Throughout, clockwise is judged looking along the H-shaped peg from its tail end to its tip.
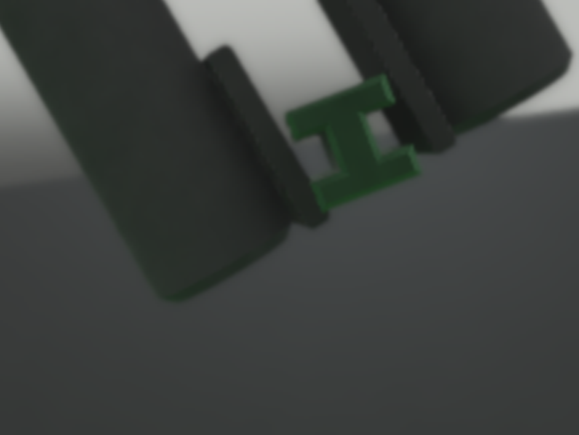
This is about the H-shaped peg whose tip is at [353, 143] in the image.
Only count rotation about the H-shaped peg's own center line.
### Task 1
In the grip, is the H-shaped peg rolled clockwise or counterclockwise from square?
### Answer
counterclockwise
